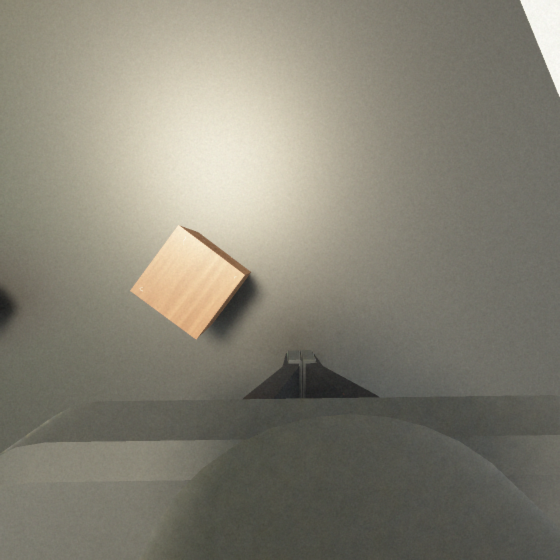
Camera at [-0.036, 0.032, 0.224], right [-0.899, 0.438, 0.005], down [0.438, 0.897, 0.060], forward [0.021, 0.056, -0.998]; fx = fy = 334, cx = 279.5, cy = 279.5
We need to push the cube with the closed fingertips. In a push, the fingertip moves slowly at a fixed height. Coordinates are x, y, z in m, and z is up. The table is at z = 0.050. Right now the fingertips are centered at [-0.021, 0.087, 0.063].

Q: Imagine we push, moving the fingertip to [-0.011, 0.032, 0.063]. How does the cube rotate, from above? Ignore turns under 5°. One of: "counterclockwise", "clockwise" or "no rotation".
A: counterclockwise

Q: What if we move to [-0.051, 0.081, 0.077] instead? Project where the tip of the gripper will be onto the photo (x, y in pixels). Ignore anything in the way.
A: [356, 342]
